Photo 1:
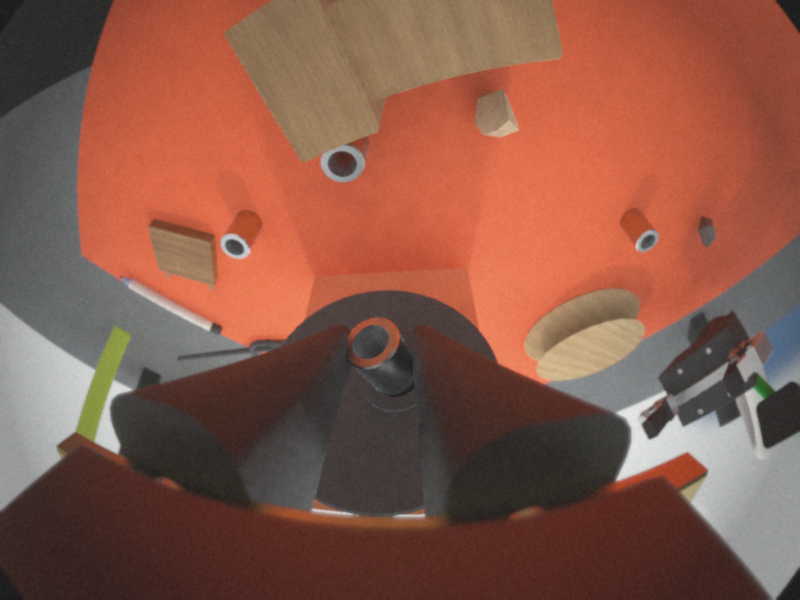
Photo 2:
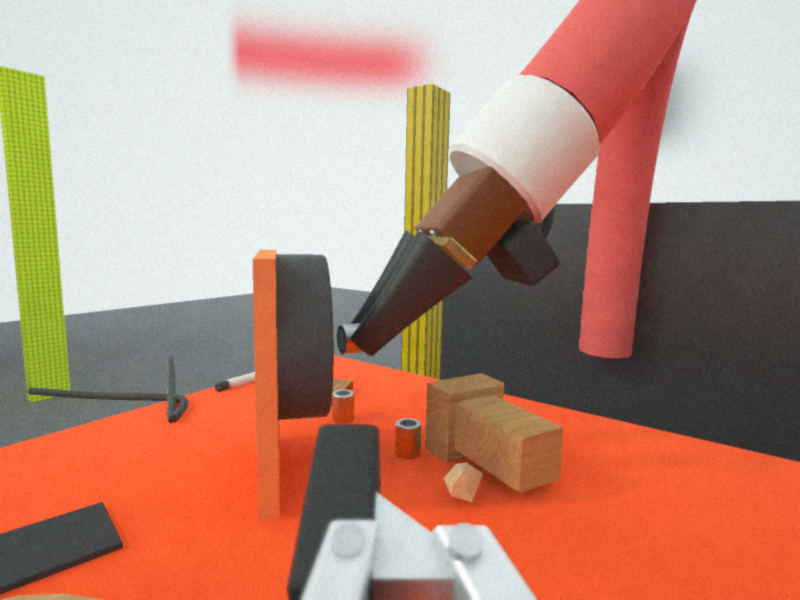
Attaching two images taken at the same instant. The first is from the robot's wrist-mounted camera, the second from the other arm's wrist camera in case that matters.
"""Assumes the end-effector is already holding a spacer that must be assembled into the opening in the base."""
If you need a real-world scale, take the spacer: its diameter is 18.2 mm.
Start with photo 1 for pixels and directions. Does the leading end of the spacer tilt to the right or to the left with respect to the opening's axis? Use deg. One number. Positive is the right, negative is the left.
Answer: +12
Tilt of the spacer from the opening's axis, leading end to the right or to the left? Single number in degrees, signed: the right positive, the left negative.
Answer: +12
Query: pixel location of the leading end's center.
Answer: [393, 371]
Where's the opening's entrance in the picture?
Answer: [395, 374]
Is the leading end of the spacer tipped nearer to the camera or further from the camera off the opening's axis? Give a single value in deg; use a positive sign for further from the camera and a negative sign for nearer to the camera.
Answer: -3
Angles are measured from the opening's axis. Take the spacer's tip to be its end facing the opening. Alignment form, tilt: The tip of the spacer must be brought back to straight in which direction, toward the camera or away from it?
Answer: The tip must be brought back 3° away from the camera.
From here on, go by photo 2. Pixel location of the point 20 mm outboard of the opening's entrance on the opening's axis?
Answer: [360, 342]
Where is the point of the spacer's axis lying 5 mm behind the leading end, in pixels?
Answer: [349, 338]
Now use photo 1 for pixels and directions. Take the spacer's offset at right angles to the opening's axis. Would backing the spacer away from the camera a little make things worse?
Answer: No
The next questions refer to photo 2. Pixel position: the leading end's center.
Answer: [341, 339]
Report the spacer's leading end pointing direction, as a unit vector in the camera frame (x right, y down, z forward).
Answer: [-0.89, 0.05, -0.45]
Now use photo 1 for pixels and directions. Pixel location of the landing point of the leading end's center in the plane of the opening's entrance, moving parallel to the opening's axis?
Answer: [395, 379]
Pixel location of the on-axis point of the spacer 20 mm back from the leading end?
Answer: [373, 345]
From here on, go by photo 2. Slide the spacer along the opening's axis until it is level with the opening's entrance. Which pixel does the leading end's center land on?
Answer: [328, 340]
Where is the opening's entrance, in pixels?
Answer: [328, 343]
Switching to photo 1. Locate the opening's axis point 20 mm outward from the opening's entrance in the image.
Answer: [389, 350]
